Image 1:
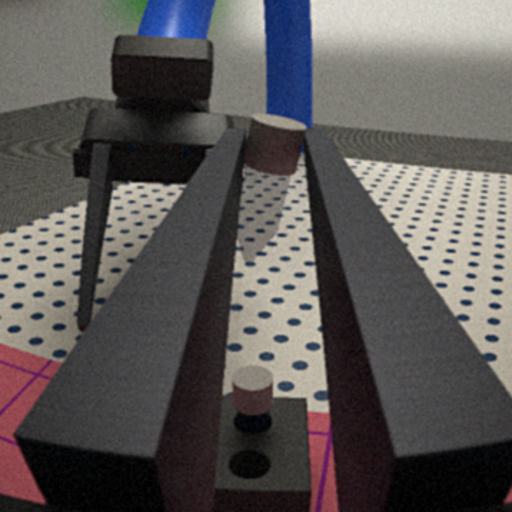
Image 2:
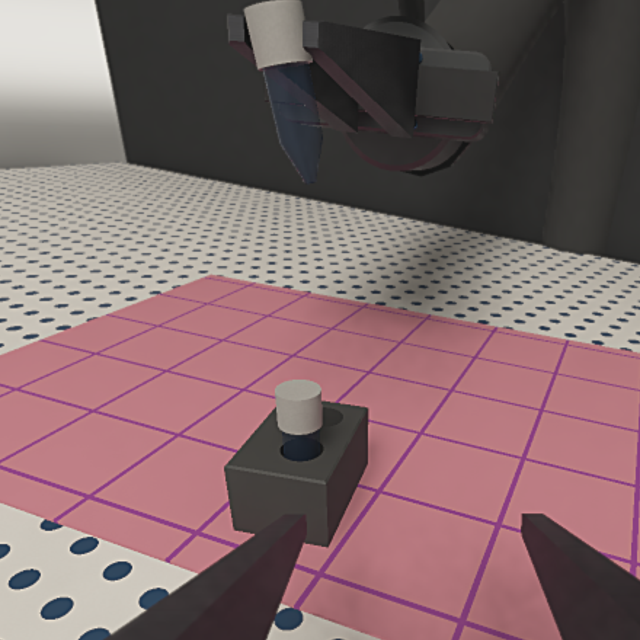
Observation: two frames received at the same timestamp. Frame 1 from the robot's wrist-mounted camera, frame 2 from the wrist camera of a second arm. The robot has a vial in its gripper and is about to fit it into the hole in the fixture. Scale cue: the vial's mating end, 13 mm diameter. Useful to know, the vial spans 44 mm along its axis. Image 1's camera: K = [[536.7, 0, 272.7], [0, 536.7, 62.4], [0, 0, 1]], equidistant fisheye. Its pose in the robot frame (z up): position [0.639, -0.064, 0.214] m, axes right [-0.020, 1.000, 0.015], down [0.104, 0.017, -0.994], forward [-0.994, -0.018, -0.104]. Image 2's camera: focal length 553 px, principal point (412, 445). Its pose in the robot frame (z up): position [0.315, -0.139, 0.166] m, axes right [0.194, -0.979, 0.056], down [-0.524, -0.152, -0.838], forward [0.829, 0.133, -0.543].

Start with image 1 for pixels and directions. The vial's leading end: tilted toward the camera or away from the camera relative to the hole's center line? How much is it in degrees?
Toward, 0.3 degrees

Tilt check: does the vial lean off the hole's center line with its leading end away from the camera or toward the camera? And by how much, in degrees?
Toward, 0.3 degrees

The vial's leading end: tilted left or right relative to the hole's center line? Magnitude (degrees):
Left, 11.2 degrees

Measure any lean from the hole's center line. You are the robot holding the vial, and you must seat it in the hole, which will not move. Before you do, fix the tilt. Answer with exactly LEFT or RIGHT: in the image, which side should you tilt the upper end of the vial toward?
LEFT

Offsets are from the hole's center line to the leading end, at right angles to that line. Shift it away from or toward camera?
Toward

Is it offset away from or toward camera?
Away
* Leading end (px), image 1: (248, 259)
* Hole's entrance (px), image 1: (249, 464)
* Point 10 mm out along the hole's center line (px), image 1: (249, 447)
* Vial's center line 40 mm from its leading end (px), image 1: (276, 133)
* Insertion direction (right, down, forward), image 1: [-0.02, 0.99, 0.10]
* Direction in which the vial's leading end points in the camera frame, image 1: [-0.21, 0.97, 0.09]
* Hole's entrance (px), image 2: (323, 417)
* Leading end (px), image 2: (310, 182)
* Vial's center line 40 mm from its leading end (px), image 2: (276, 22)
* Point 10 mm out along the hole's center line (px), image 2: (323, 395)
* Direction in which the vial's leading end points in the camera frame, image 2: [0.14, 0.84, 0.52]
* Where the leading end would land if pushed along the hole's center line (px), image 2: (320, 423)
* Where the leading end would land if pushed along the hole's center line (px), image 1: (249, 454)
